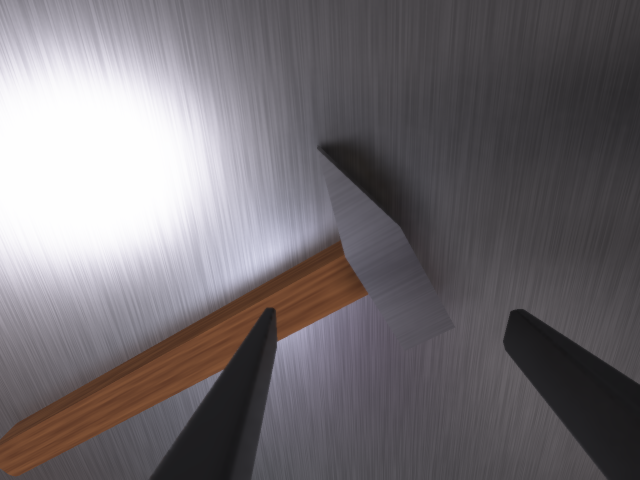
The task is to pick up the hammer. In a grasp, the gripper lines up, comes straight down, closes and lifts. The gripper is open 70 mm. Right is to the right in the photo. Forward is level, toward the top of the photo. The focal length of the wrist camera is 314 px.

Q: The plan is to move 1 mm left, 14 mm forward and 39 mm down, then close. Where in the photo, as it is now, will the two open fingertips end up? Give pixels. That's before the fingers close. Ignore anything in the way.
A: (284, 239) and (456, 239)

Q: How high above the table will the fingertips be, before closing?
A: 9 mm

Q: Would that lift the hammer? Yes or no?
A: Yes
